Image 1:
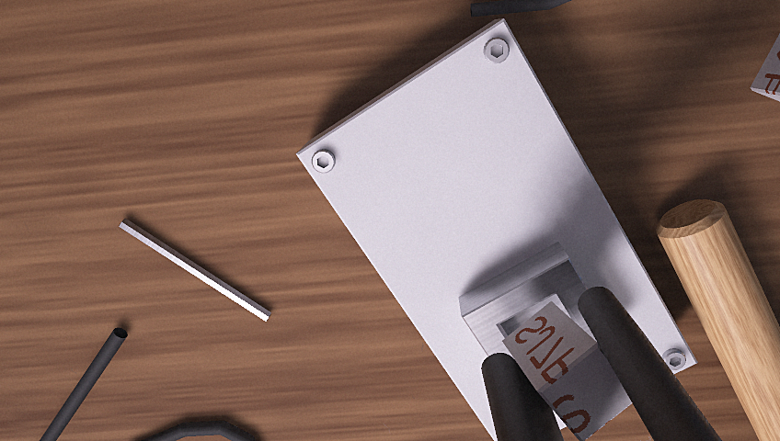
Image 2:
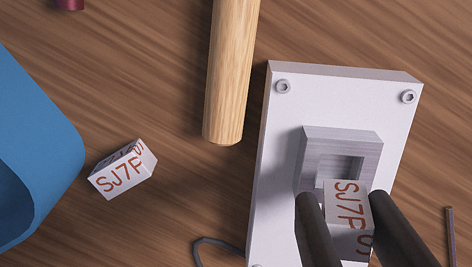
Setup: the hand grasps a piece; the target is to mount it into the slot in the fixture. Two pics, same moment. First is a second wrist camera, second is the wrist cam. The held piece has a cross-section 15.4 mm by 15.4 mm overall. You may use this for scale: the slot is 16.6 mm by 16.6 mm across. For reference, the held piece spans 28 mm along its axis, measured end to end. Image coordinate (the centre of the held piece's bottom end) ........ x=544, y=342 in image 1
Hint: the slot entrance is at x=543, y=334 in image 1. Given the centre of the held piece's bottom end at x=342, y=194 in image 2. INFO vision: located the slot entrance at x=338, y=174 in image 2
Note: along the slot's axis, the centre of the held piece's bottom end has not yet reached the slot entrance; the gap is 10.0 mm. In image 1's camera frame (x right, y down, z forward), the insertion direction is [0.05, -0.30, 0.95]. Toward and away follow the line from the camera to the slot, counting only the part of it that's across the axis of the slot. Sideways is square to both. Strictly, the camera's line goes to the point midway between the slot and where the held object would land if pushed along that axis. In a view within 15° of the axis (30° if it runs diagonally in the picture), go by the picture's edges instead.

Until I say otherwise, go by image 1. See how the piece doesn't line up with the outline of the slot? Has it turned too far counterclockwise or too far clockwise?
counterclockwise

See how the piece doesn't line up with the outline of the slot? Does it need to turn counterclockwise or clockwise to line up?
clockwise

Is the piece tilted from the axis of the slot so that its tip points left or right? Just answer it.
left

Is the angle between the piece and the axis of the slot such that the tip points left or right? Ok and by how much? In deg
9 deg left

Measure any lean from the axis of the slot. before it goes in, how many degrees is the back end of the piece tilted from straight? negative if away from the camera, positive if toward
+4°

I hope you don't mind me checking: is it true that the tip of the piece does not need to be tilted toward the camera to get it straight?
No

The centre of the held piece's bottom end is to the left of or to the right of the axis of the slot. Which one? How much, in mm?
0.6 mm left

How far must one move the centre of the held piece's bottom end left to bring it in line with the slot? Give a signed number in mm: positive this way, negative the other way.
-0.6

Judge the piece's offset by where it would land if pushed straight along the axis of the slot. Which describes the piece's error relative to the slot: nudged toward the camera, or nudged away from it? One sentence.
It's nudged toward the camera.

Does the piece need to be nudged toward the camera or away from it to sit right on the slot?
Away from it

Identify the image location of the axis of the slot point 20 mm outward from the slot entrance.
x=560, y=376

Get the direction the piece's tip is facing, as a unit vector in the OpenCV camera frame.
[-0.08, -0.17, 0.98]

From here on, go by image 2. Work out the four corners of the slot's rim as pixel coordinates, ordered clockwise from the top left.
x=322, y=155, x=361, y=158, x=353, y=191, x=315, y=189

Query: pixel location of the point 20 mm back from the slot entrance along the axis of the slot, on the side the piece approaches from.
x=350, y=202

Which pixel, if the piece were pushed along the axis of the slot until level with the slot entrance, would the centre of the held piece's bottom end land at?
x=336, y=181

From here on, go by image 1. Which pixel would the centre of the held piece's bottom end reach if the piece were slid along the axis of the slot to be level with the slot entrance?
x=536, y=323
